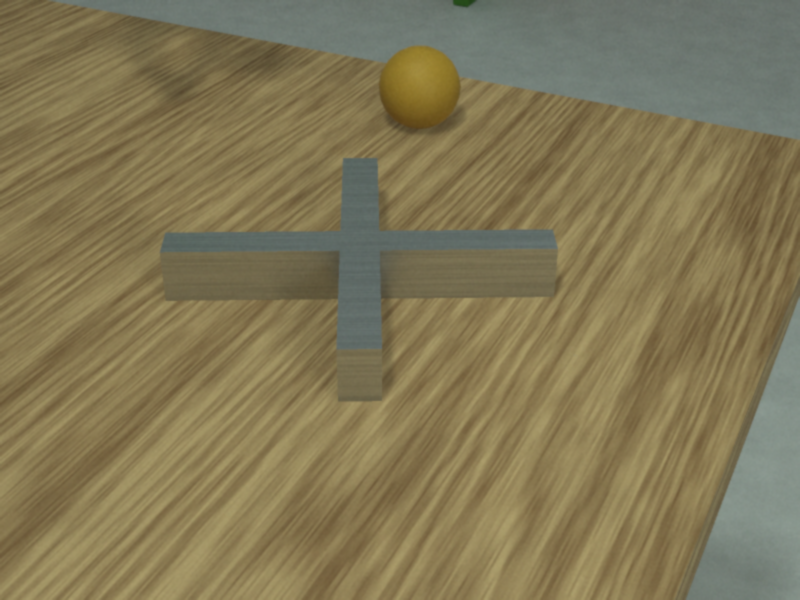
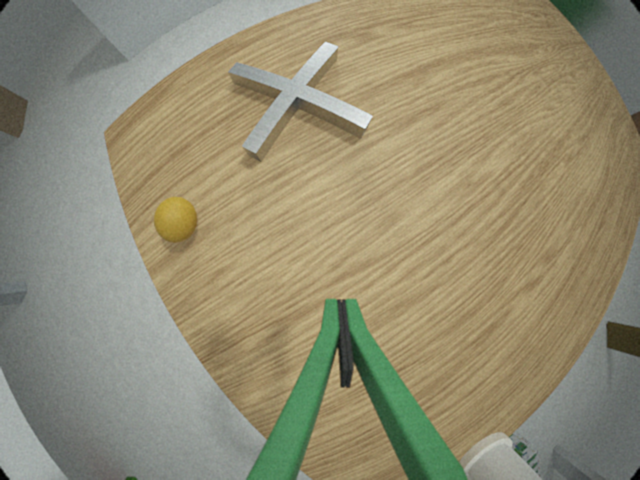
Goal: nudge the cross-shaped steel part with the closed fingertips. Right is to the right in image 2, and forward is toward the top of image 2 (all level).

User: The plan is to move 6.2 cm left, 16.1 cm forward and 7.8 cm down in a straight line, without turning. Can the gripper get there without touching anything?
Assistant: Yes
